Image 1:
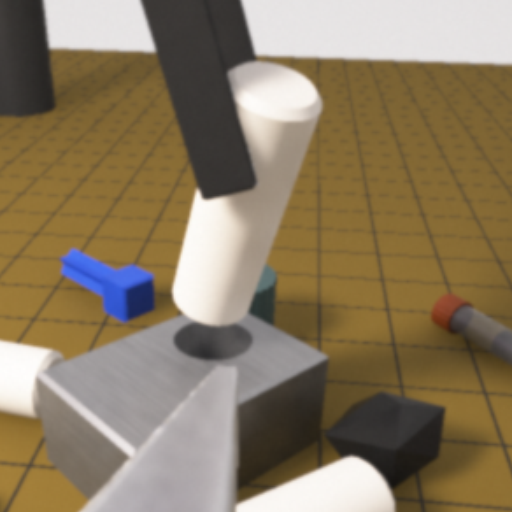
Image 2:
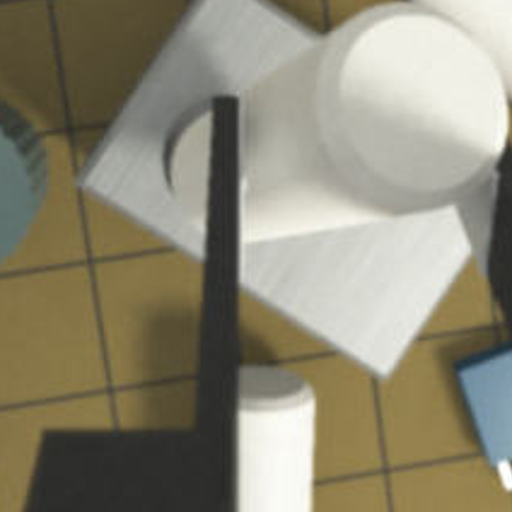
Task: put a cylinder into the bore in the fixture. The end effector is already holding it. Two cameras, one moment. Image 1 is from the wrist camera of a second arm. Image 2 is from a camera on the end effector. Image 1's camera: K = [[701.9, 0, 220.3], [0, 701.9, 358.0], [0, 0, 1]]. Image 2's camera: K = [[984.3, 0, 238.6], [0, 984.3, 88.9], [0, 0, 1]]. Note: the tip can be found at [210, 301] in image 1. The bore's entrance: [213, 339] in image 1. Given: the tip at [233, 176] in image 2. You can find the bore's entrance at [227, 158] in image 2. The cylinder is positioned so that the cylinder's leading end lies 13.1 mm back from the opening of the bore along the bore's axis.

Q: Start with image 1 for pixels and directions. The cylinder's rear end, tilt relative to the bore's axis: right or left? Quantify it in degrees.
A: 12.0° right
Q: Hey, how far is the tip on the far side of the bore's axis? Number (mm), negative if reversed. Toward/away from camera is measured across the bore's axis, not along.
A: 0.3
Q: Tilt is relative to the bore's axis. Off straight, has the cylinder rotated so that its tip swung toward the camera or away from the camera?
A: Away from the camera
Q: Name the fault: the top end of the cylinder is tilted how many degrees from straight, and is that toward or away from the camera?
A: 16.7 degrees toward the camera
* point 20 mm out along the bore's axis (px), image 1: [213, 281]
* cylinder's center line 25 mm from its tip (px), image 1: [229, 238]
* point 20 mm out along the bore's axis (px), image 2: [236, 176]
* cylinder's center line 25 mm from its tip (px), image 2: [280, 157]
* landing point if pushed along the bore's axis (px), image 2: [227, 164]
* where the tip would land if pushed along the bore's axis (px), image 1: [209, 338]
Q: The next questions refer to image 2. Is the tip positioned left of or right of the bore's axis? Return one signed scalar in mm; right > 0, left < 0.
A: 0.0
